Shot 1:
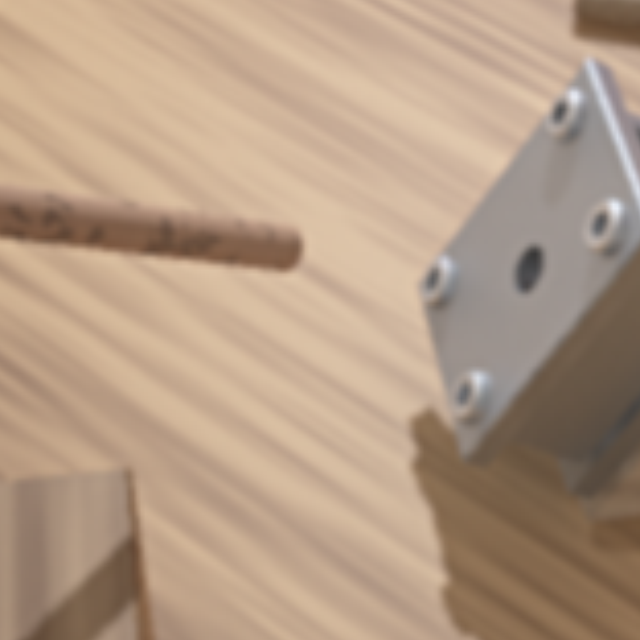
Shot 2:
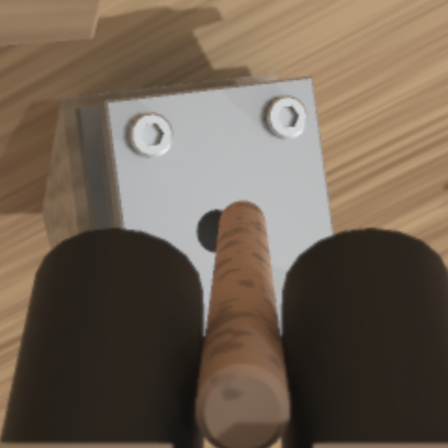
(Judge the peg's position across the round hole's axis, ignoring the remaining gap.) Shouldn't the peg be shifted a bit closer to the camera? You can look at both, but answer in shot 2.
No

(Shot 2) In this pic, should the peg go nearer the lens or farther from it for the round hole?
Farther

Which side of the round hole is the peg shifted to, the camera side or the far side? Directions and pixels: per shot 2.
The camera side, 7.8 mm.

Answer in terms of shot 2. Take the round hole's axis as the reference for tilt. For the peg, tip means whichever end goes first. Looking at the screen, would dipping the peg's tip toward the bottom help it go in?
Yes

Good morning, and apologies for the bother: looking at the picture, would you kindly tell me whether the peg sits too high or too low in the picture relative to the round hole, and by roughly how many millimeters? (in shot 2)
Too high, by 1.3 mm

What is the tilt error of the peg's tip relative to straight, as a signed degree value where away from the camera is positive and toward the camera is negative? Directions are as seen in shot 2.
+19°

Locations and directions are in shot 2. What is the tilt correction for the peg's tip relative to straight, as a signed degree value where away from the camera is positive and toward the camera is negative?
-19°

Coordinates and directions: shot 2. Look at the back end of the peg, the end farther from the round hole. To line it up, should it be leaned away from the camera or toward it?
Away
